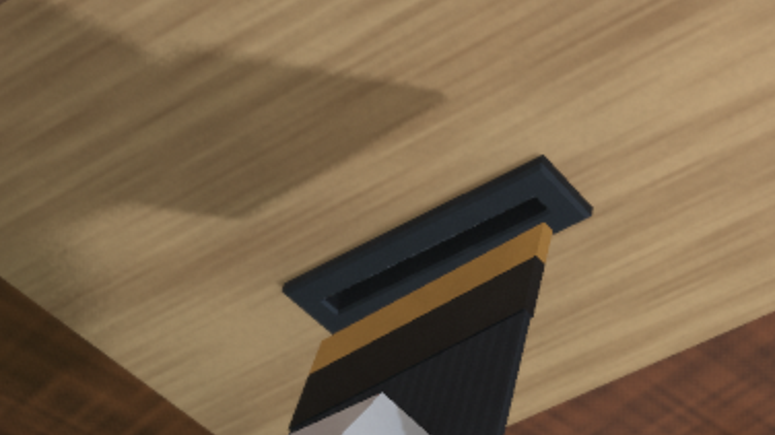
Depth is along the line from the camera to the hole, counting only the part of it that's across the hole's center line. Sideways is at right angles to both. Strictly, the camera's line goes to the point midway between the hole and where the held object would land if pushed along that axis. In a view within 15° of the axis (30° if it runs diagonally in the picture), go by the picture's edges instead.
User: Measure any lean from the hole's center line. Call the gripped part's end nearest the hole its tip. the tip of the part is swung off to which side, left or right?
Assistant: right
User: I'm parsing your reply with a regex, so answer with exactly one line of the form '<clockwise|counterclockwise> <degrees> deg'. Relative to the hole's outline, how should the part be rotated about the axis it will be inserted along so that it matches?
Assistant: clockwise 3 deg
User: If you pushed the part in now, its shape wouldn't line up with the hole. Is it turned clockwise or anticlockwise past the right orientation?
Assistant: It's turned anticlockwise past it.
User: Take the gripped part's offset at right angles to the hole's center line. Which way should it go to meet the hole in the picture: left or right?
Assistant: Left
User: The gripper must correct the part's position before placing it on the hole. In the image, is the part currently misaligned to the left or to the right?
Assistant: To the right
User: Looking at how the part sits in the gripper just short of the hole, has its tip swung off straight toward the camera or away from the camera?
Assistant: Its tip has swung 2° away from the camera.
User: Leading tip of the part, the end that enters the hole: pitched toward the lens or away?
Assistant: Away
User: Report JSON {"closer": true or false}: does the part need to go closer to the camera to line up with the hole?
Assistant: {"closer": false}
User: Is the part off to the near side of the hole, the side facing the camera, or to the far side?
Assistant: near
